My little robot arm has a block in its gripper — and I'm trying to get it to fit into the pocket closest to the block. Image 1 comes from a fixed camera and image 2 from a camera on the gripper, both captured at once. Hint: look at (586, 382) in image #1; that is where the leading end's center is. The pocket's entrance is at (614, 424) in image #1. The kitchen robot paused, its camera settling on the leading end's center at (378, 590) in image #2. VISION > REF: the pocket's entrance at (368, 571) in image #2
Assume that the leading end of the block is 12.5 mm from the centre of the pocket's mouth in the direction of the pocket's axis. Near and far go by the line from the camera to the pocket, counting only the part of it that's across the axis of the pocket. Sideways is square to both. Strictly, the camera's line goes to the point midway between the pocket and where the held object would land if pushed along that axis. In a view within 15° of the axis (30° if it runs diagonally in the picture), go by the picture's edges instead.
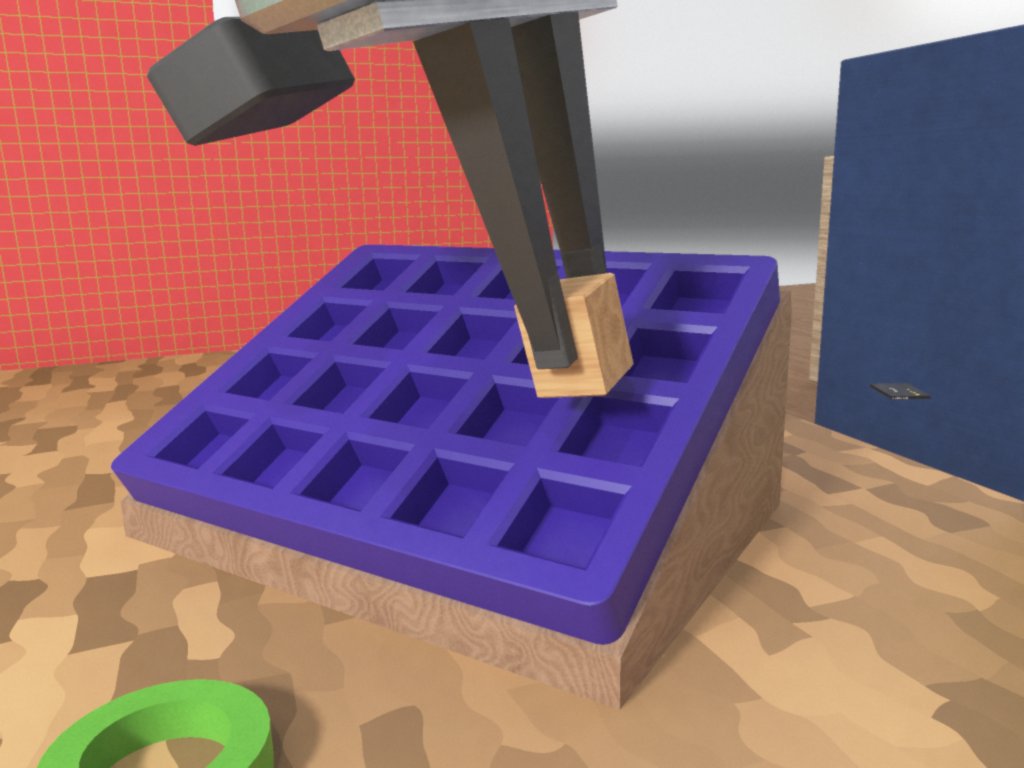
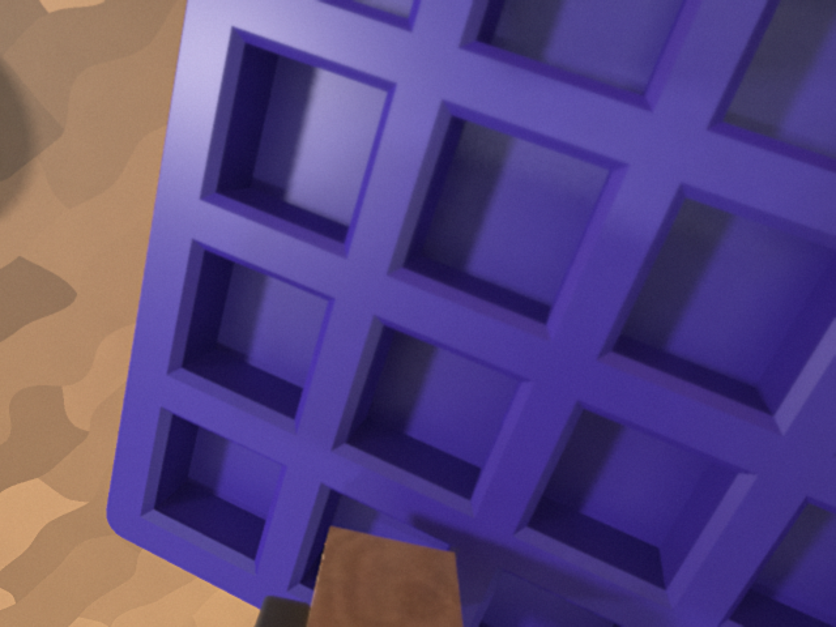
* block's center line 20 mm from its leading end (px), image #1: (572, 323)
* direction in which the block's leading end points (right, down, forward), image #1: [0.25, 0.91, 0.32]
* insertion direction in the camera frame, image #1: [0.25, 0.78, 0.58]
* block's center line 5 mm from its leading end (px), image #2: (377, 609)
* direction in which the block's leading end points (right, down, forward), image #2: [-0.01, -0.23, 0.97]
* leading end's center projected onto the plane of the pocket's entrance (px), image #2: (398, 549)
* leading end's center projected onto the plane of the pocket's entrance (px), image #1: (594, 412)
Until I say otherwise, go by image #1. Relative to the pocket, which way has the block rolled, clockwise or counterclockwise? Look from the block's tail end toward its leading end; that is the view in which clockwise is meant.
counterclockwise
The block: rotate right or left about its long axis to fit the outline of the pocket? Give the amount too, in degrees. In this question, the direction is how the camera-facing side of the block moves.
left, 5°
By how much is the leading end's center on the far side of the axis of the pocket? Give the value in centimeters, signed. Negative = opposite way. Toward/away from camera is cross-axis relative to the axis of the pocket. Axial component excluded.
+0.84
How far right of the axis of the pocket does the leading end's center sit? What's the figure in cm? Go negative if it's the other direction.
-0.52
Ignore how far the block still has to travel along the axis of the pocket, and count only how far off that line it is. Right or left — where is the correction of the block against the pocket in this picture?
Right
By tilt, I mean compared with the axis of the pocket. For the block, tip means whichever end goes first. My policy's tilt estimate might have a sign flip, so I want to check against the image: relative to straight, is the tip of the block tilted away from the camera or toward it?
The tip is tilted toward the camera.
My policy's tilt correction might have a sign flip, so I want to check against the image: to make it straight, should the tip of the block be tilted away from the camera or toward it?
The tip should be tilted away from the camera.
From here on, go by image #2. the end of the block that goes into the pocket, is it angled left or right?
left
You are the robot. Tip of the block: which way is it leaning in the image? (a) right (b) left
b
